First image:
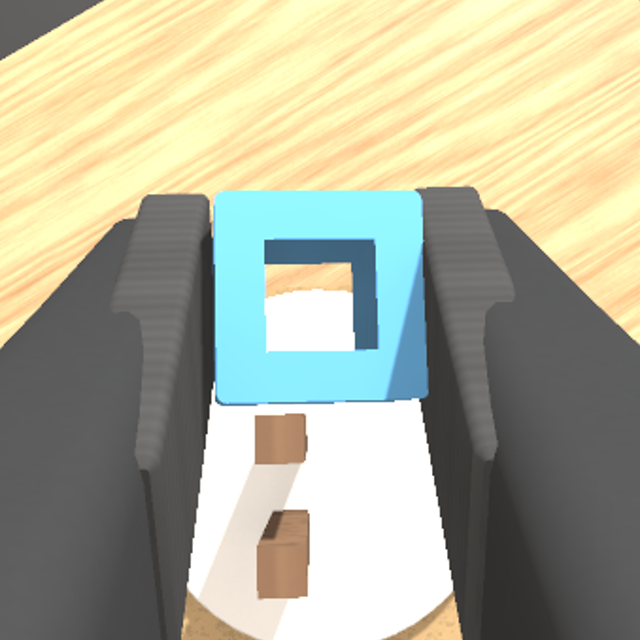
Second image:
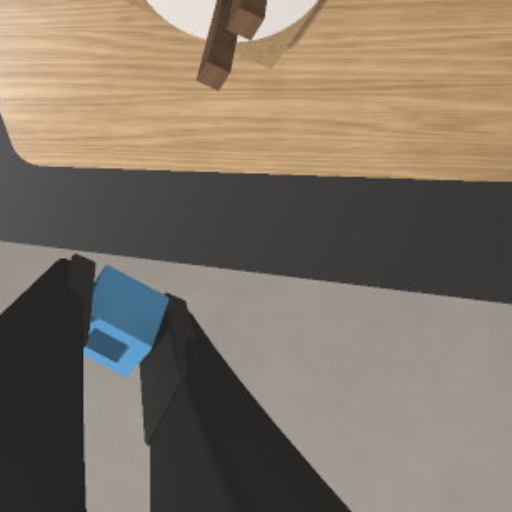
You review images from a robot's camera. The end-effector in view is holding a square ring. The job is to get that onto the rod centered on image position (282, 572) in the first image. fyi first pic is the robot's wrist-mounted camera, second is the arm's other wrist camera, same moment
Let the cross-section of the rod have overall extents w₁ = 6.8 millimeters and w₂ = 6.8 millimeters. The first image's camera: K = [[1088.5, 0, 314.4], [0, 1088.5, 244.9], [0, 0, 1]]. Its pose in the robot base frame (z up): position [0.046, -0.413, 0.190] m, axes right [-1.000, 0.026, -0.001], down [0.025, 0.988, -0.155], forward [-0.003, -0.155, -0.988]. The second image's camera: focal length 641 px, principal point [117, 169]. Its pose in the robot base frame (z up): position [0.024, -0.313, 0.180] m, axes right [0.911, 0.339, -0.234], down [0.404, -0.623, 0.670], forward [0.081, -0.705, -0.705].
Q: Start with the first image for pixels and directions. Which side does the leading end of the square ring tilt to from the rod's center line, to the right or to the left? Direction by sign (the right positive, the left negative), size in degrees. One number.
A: -5.9
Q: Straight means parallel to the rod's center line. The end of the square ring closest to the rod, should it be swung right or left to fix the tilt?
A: It should be swung right.
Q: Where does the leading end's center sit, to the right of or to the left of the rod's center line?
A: Right
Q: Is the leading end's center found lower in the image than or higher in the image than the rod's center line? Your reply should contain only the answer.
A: Higher
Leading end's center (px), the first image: [304, 311]
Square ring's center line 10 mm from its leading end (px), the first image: [318, 297]
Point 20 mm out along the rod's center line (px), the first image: [276, 596]
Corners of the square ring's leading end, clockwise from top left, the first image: [212, 222], [391, 221], [398, 402], [214, 406]
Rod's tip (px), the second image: [245, 24]
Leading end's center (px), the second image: [125, 297]
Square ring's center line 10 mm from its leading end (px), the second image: [109, 337]
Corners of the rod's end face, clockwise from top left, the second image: [239, 7], [264, 19], [250, 40], [226, 29]
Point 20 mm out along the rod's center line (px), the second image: [236, 69]
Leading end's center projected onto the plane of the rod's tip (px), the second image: [181, 98]
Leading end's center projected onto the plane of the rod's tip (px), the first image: [309, 358]
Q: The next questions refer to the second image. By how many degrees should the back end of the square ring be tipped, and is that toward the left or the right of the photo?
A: 5.8°, toward the right.
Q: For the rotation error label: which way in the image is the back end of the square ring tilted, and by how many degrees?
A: Left, 5.8°
